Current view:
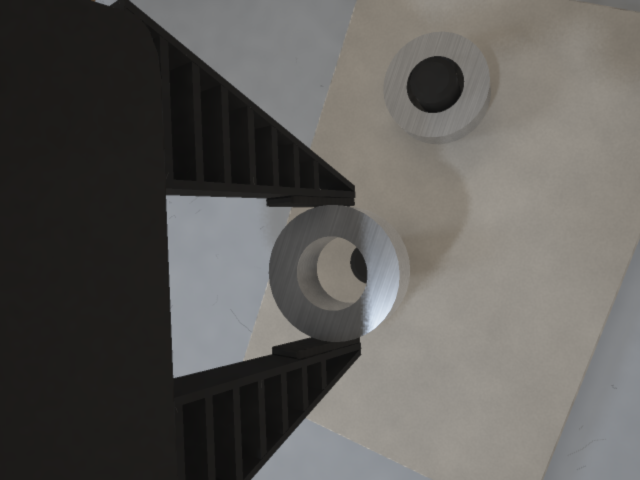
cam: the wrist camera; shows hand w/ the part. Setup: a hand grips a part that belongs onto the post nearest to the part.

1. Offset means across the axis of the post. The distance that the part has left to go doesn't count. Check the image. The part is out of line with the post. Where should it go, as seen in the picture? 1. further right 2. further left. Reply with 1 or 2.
2
